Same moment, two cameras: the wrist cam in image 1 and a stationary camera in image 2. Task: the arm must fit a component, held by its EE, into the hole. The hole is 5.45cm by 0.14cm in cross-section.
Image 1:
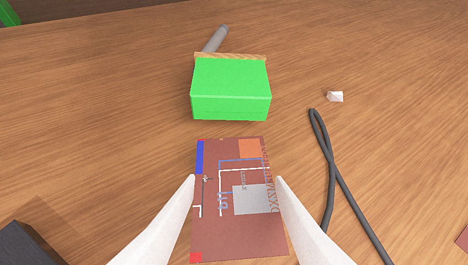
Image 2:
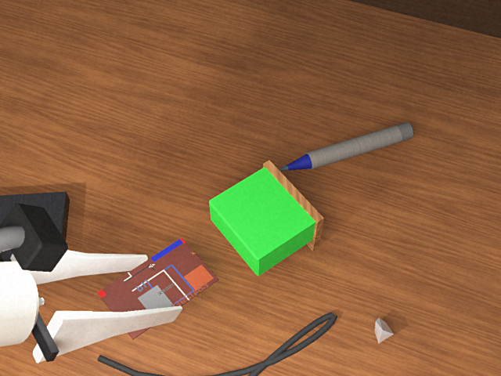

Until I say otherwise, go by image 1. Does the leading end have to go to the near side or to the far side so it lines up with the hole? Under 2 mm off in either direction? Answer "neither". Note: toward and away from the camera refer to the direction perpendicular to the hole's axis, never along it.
far side

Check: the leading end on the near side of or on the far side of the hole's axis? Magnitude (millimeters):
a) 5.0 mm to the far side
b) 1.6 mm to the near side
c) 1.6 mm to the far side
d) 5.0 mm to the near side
d

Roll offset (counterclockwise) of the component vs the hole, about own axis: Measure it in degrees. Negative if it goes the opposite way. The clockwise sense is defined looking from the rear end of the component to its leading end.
3

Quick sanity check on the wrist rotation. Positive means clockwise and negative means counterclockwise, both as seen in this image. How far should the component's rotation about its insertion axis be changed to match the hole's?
3°

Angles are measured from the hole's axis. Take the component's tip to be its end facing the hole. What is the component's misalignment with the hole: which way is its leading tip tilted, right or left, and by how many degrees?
Left, 3 degrees

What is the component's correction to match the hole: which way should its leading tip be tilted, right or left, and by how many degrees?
Right, 3 degrees
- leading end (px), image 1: [230, 137]
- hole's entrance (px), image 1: [233, 112]
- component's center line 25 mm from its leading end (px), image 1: [232, 163]
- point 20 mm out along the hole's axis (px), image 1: [233, 128]
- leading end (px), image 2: [199, 258]
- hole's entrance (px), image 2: [234, 243]
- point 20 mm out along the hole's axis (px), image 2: [215, 254]
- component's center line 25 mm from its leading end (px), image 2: [176, 274]
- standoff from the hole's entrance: 34.2 mm
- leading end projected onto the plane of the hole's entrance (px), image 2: [232, 237]
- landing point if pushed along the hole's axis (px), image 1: [230, 108]

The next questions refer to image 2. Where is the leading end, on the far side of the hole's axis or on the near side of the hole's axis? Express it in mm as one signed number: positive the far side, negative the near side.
-3.0
